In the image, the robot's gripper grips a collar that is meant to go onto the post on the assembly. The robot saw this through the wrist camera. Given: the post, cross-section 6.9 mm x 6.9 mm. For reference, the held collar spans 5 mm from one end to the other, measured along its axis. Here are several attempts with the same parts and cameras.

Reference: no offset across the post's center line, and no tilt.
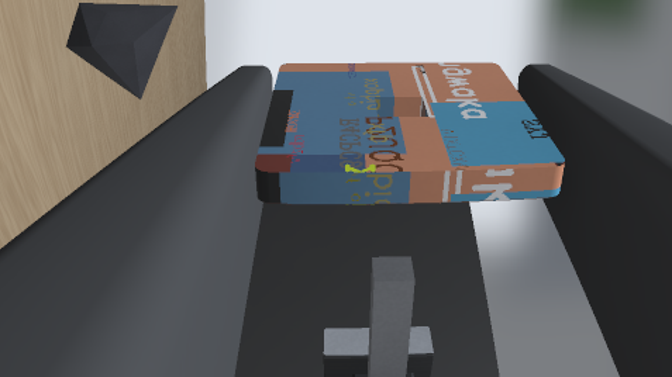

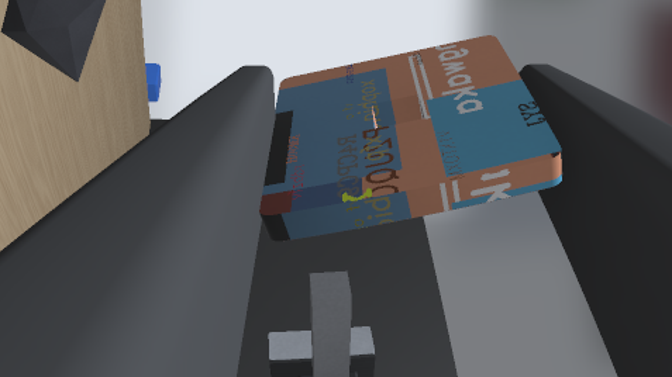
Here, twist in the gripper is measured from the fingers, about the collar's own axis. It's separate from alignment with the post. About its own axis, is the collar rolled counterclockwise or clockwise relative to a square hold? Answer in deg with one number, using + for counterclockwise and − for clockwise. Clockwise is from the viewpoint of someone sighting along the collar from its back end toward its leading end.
0

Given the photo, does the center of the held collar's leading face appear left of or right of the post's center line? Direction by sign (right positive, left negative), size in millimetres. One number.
+11.1

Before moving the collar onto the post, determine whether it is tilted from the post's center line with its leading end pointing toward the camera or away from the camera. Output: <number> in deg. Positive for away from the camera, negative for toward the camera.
+2

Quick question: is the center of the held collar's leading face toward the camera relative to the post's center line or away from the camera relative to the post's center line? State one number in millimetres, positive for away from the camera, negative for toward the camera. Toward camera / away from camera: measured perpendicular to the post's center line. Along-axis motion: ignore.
+1.7
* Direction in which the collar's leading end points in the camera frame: [0.23, 0.89, 0.39]

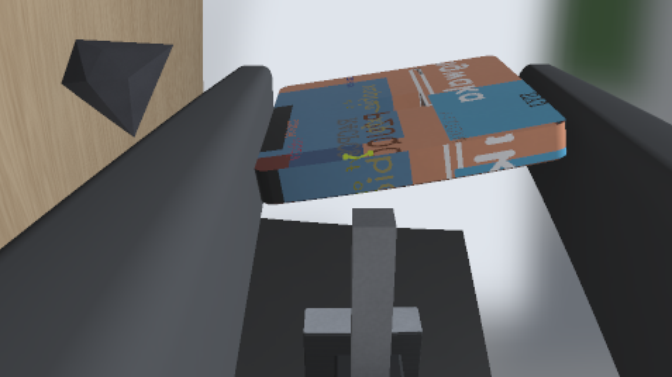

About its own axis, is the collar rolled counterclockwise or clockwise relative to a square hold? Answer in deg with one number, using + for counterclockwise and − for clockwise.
0

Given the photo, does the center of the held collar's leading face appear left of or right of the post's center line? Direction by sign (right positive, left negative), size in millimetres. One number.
+4.2

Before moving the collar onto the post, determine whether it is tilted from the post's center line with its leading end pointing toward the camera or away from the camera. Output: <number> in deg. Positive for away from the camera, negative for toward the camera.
+1

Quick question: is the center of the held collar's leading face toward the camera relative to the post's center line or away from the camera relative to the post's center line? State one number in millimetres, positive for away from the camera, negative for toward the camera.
-1.5
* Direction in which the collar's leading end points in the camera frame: [0.15, 0.97, 0.20]

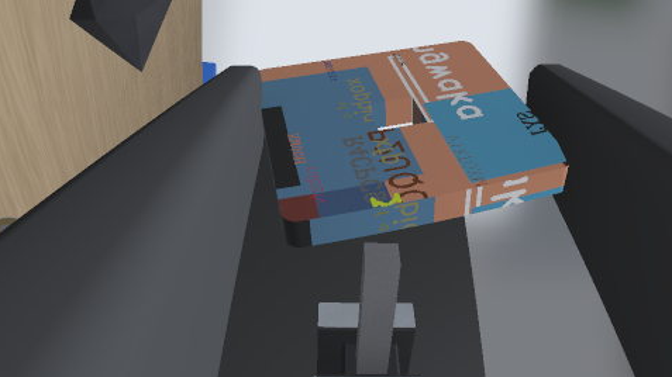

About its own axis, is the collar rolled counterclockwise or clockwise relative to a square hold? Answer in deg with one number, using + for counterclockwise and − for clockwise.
+12

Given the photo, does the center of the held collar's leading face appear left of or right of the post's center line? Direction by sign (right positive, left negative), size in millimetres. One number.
+0.7

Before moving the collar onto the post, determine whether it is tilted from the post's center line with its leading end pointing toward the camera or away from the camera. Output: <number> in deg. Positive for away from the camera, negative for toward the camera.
+6

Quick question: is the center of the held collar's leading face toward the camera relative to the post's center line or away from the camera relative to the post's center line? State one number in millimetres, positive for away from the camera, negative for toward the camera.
-11.7
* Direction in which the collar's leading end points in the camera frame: [0.06, 0.89, 0.45]

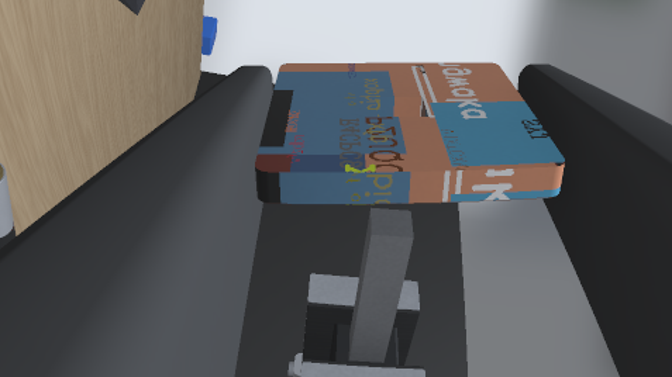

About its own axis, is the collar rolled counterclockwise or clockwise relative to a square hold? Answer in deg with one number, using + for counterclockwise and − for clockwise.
0

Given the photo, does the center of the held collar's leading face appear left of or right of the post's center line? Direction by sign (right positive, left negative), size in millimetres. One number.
-1.2

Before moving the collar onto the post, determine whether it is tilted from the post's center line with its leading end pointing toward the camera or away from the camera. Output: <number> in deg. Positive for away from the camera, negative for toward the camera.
-5

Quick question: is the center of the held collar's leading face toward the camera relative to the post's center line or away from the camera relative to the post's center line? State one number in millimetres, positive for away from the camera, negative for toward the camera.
+1.3
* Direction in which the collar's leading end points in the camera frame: [0.01, 0.95, 0.31]

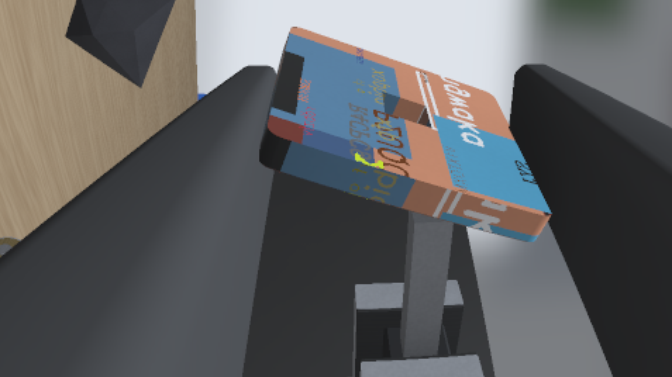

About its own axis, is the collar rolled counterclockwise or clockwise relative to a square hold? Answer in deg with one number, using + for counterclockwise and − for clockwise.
0

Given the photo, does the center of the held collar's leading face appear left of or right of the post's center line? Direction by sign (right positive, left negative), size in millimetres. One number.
-6.8

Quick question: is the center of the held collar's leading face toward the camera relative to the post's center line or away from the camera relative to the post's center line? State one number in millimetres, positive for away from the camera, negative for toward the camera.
-8.3
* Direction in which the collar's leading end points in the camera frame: [-0.34, 0.88, 0.33]

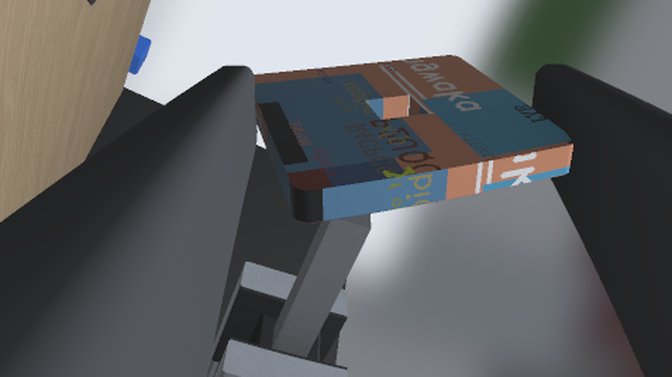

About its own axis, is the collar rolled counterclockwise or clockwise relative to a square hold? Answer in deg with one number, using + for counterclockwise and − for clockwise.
+16

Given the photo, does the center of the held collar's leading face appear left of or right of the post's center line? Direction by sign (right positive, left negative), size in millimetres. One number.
+1.3

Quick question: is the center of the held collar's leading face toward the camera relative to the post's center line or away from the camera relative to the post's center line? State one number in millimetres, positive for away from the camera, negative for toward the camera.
-4.1
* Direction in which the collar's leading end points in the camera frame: [0.01, 0.95, 0.31]

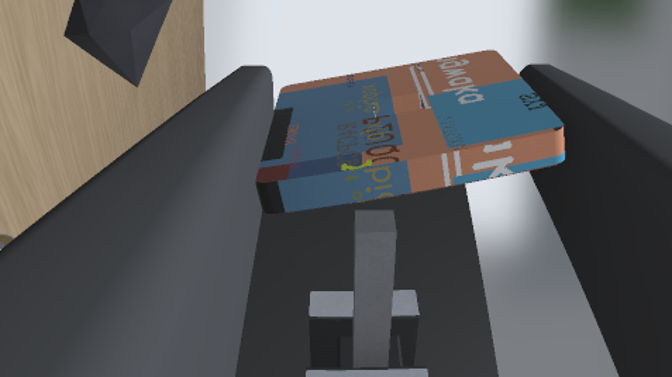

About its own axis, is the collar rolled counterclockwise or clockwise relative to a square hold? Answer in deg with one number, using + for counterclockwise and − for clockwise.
0

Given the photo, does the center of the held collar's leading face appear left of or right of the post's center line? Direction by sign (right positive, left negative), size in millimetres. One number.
+3.9

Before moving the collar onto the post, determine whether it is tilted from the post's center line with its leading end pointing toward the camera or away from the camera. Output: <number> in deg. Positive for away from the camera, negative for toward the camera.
-3

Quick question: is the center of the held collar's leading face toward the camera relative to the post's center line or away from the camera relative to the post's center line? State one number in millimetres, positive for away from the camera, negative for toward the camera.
-4.8
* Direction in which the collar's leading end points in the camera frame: [0.18, 0.95, 0.24]
